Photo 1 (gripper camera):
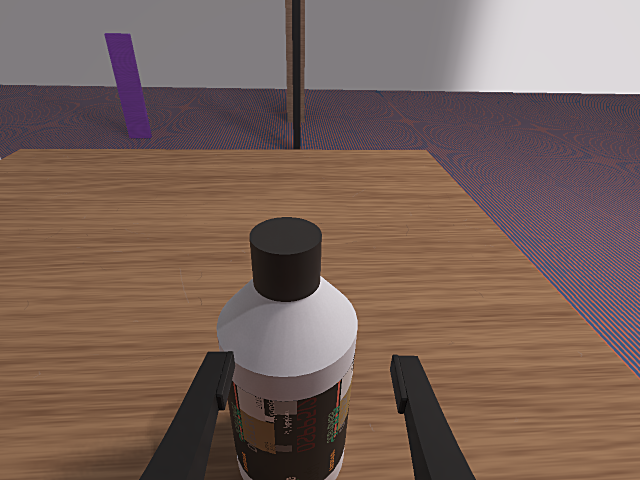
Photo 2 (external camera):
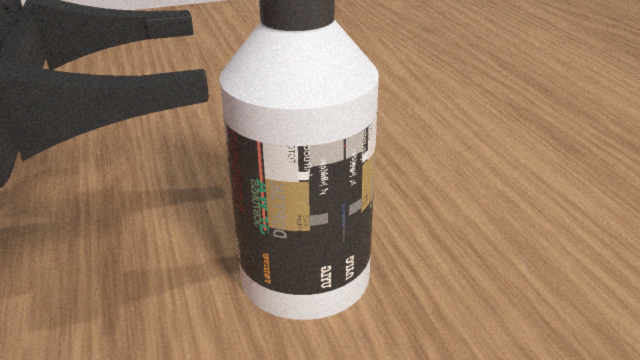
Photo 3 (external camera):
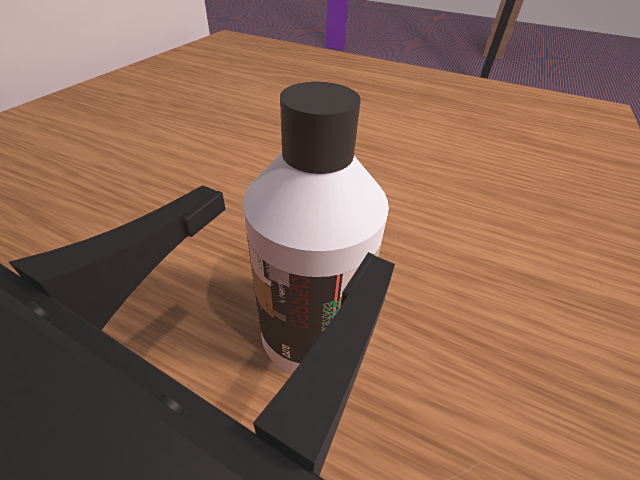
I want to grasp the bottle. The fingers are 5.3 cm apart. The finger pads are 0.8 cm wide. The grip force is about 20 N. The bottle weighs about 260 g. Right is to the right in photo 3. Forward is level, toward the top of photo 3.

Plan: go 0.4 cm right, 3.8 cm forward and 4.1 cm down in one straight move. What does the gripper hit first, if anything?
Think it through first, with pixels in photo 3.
Path of the gripper's tip: [290, 228] to [306, 237]
Height above the table: 12.2 cm to 8.2 cm
After 2.5 cm, a finger hits the bottle at [243, 210].
Answer: The bottle
